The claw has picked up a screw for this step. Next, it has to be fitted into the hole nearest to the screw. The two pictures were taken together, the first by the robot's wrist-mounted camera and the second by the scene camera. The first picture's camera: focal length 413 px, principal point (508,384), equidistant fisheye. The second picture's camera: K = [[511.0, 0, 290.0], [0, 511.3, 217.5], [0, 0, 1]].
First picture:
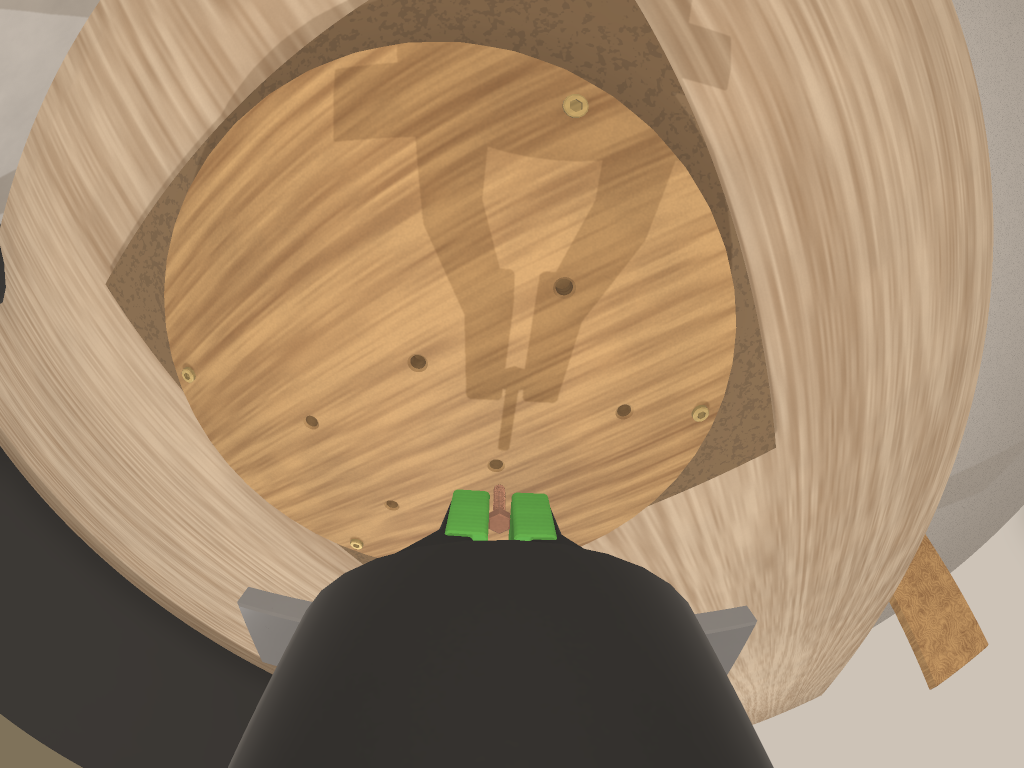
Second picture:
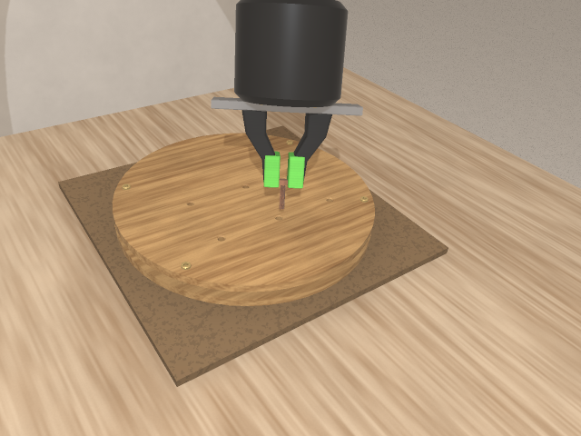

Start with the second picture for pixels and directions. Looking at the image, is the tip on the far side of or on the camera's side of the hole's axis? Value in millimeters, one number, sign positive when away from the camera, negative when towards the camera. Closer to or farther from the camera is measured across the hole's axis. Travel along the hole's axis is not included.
-1.8
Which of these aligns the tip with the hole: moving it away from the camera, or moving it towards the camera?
Away
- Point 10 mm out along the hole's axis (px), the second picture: (279,206)
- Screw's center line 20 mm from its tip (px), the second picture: (283,182)
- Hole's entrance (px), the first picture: (496,465)
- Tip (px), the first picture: (499,489)
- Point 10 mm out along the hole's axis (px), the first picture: (495,486)
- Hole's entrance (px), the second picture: (278,217)
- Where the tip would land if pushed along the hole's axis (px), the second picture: (280,219)
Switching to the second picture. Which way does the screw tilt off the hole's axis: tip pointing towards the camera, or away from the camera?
Towards
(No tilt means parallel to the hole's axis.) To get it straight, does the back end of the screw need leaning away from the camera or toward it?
Toward the camera
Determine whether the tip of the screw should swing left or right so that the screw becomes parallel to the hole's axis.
Left
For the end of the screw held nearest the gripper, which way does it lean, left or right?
left
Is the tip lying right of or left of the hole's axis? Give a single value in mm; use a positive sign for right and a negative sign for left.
1.5
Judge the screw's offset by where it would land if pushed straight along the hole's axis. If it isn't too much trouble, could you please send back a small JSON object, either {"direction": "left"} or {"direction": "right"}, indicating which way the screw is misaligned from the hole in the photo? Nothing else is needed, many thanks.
{"direction": "right"}
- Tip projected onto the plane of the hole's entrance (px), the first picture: (499,469)
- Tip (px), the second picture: (281,208)
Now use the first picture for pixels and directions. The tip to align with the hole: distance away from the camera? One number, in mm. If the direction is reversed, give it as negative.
-1.9
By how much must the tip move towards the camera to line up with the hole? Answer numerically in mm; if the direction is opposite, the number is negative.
1.9
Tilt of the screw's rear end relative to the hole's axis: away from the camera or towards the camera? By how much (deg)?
Towards, 19°
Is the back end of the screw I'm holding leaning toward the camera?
Yes.
